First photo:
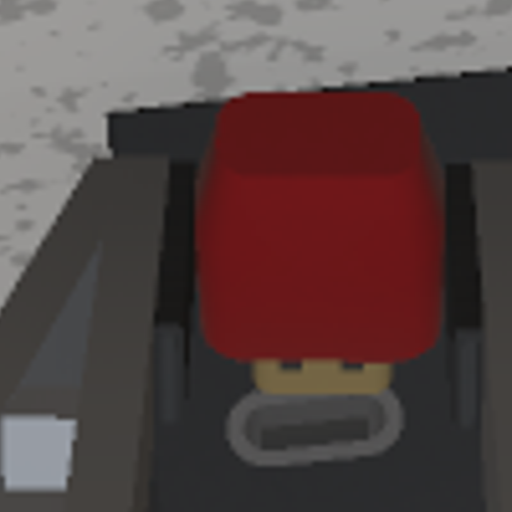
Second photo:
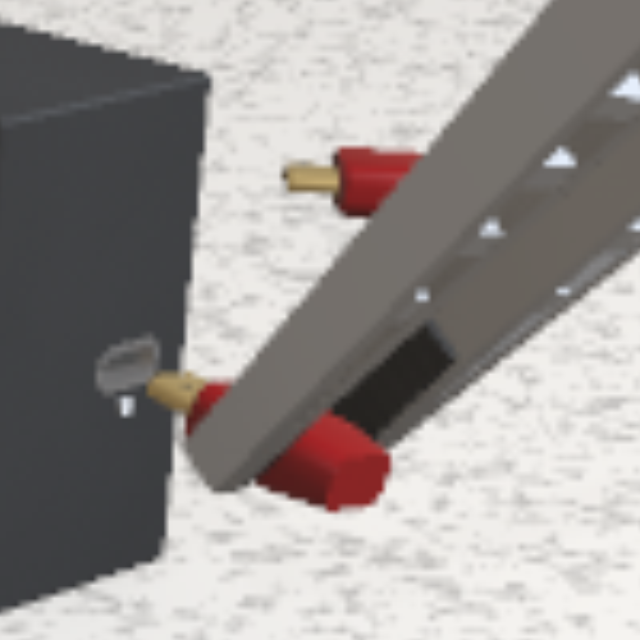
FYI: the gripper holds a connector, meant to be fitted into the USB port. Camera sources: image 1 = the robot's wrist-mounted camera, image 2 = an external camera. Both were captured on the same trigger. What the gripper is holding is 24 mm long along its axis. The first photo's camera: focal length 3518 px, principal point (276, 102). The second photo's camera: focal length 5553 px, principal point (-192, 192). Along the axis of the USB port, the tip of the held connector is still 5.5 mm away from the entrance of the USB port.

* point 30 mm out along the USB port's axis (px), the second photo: (371, 435)
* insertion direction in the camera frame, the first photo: [0.00, 0.46, 0.89]
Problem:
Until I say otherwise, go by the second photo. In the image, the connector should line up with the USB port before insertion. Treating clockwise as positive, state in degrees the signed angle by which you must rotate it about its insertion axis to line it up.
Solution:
-8°
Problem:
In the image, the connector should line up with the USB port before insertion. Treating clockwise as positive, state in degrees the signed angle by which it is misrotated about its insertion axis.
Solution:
+8°
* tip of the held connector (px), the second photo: (168, 383)
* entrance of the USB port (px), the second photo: (127, 365)
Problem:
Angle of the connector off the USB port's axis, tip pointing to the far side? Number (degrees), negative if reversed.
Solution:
-3
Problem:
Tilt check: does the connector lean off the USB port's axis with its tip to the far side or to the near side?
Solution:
near side
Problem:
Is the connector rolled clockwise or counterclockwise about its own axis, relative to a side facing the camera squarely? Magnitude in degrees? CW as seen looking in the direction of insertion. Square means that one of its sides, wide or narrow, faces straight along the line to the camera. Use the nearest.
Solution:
Unclear from this view: probably between 9 degrees clockwise and 25 degrees counterclockwise. A closer look or another angle would help.
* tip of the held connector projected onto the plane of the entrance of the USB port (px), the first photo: (320, 413)
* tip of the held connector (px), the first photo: (322, 378)
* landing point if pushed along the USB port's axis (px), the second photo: (124, 371)
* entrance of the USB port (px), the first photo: (314, 422)
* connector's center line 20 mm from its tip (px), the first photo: (319, 181)
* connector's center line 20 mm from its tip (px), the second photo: (324, 464)
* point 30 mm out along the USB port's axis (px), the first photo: (322, 211)
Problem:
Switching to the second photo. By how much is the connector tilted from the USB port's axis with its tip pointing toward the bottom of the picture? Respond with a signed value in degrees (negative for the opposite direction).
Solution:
-10
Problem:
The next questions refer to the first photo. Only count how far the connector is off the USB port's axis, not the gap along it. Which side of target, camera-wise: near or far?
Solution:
Far.
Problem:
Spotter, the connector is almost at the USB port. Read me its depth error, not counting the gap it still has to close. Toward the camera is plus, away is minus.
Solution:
-0.6 mm
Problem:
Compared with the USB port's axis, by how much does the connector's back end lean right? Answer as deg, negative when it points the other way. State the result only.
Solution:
-2
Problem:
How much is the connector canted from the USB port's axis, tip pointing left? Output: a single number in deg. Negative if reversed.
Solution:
-2
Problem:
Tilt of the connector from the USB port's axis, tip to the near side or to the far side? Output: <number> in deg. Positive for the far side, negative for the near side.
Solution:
-10
